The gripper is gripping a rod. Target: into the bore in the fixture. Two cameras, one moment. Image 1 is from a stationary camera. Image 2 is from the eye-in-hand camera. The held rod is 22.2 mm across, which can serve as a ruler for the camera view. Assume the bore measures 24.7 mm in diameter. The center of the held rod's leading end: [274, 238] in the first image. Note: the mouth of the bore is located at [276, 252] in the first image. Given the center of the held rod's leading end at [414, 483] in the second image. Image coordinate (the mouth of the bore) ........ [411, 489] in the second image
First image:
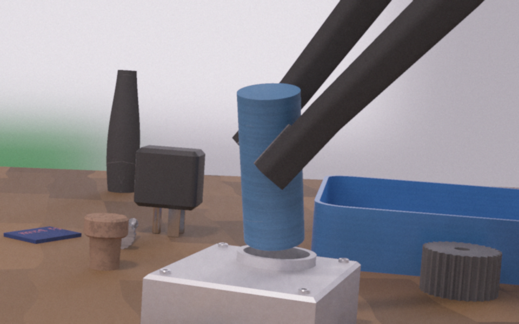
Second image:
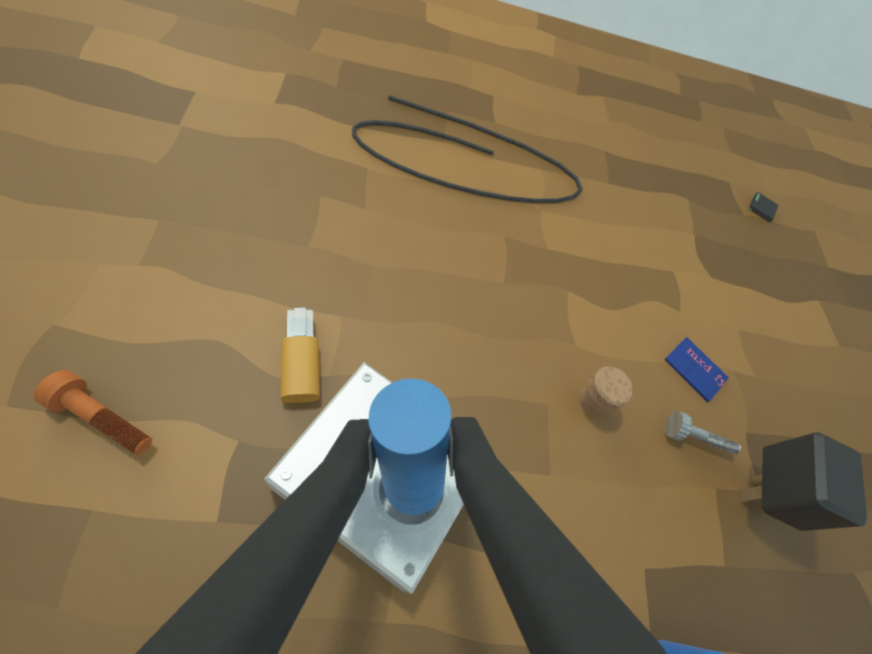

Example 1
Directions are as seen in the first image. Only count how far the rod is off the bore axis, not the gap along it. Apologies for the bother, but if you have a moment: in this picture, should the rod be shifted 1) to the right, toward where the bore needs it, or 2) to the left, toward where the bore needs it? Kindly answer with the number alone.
1
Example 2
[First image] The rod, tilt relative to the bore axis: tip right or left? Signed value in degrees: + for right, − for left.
5.6
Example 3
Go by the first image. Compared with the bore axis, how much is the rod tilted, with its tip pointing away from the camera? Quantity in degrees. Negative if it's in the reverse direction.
13.7
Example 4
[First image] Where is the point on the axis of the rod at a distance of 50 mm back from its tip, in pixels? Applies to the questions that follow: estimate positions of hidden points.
[269, 106]
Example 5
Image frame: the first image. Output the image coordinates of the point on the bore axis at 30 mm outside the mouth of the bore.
[282, 171]
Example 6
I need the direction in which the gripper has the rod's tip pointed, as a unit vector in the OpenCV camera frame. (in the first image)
[0.04, 0.94, 0.33]
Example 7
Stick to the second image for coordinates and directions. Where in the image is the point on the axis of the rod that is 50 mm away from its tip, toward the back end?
[410, 423]
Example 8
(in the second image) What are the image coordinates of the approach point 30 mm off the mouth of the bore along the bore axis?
[428, 474]
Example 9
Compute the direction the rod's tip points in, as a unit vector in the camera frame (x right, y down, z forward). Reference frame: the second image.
[-0.02, 0.61, 0.79]
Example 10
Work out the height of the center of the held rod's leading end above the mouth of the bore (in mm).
5 mm
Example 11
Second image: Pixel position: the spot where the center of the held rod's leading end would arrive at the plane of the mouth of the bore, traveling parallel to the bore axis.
[412, 485]
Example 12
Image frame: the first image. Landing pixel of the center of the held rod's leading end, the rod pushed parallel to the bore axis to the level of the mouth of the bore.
[273, 252]
